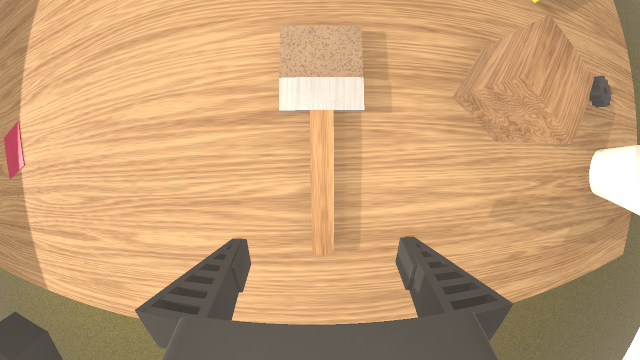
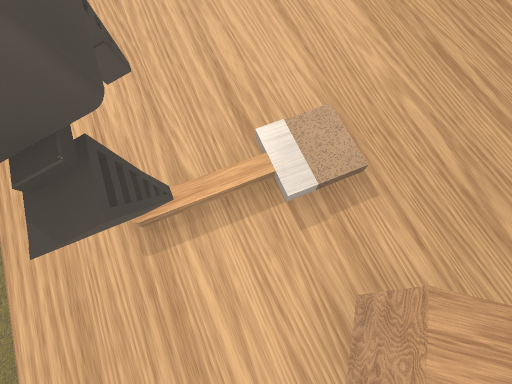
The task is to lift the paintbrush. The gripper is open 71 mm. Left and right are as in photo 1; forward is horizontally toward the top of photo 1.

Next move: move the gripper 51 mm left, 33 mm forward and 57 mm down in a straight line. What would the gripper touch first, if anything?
Nothing
